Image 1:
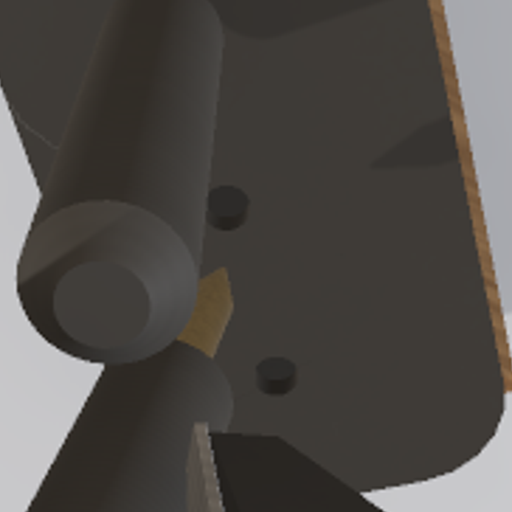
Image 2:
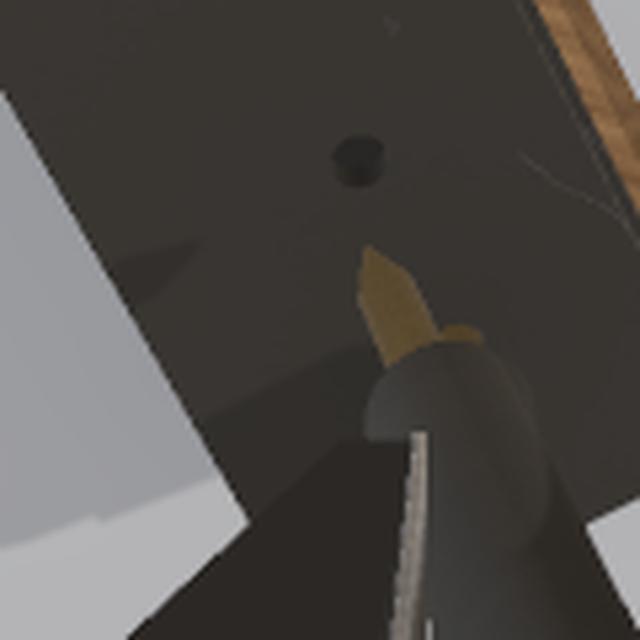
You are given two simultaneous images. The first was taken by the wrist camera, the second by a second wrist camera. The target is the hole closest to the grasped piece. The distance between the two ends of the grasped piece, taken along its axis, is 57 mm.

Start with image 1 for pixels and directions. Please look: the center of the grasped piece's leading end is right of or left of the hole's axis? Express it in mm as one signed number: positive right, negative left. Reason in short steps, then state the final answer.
Tip at (222, 270), hole at (226, 208)
Gap along the axis ≈ 11.0 mm
Pushed straight in, it lands at (227, 208)
Its miss has a component of 1.3 px right
Scale that way ≈ 12.78 px/mm
Offset = 1.3 / 12.78 = 0.1 mm
Final answer: 0.1
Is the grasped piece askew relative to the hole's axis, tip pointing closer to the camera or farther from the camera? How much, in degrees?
0°
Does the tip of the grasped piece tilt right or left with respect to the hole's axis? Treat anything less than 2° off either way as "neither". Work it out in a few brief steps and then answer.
Tip at (222, 270)
20 mm back along its center line: (157, 415)
If it were straight, that would be at (212, 419)
The difference has a component of 55.1 px left
At about 16.75 px/mm, that's 55.1 / 16.75 = 3.3 mm
Its tail end leans asin(3.3 / 20) = 9° that way, so its tip points right
Final answer: Right
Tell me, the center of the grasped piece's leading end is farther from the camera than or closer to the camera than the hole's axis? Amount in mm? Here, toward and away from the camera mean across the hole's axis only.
0.0 mm
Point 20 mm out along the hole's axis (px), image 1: (217, 330)
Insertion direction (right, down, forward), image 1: [0.12, -0.55, 0.83]
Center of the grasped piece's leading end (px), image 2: (367, 250)
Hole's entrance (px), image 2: (359, 161)
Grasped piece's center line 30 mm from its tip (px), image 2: (498, 540)
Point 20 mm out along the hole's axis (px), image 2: (378, 332)
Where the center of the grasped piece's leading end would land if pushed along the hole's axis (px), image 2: (357, 161)
